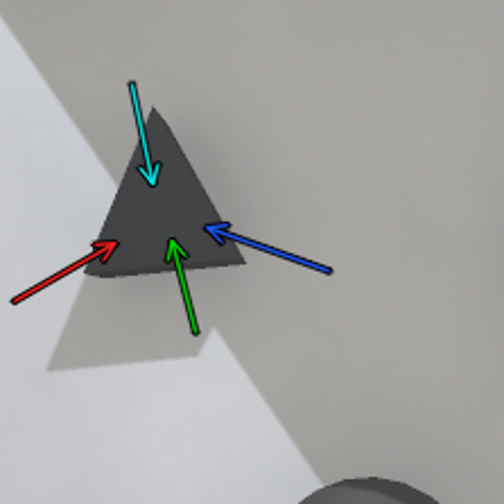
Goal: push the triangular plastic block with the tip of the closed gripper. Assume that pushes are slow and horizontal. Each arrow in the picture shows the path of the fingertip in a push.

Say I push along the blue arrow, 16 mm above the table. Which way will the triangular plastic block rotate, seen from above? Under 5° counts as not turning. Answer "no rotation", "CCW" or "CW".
CW
